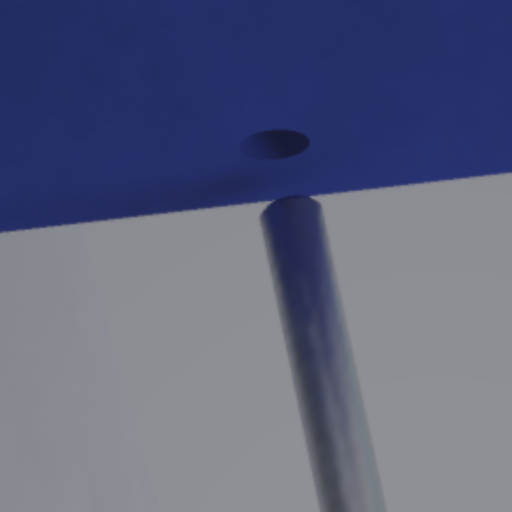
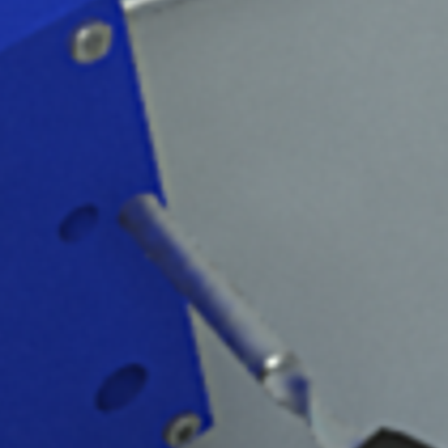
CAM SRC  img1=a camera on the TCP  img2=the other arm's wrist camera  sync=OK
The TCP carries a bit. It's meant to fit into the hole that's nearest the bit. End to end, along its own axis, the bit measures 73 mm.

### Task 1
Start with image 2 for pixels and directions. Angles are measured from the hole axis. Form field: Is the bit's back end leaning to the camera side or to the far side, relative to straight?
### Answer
The back end leans 6° to the camera side.
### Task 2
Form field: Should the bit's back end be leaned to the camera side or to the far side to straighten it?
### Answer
The back end should be leaned 6° to the far side.
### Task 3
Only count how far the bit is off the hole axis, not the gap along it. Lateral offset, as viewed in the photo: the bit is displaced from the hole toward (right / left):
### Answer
Right
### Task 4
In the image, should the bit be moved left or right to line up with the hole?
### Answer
Left
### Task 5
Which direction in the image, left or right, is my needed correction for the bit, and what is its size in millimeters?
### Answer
Left, 6 mm
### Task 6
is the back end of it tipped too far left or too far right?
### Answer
left
